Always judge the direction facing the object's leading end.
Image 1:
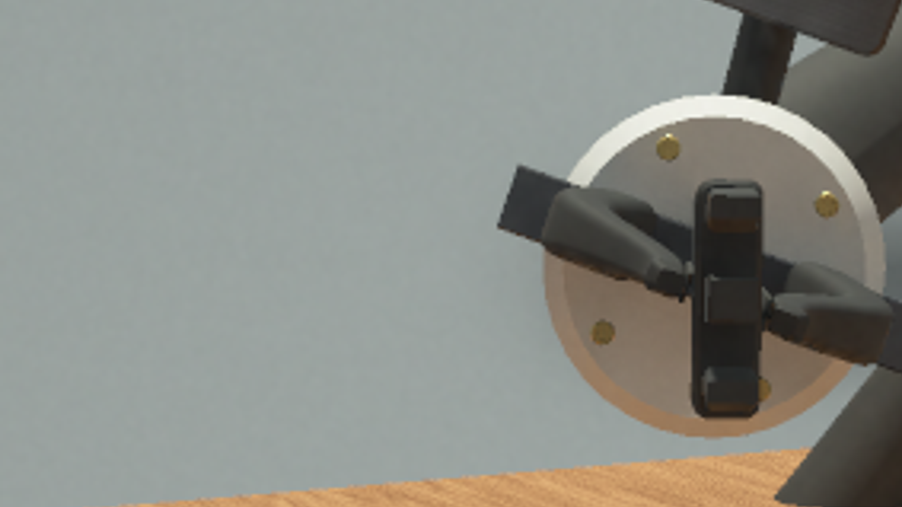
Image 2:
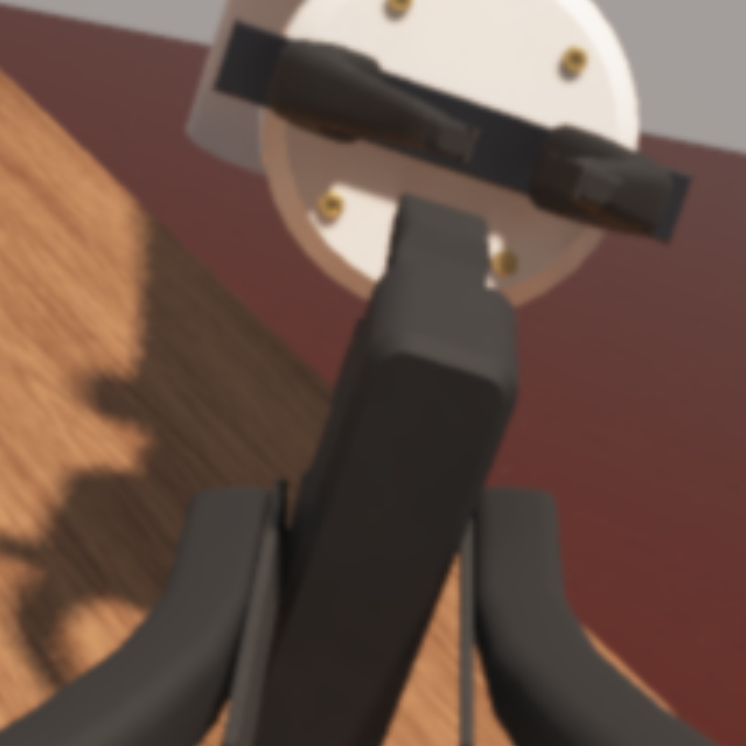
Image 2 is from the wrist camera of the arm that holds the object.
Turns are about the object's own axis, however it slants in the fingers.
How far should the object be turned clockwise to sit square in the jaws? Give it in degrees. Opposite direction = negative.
18.9
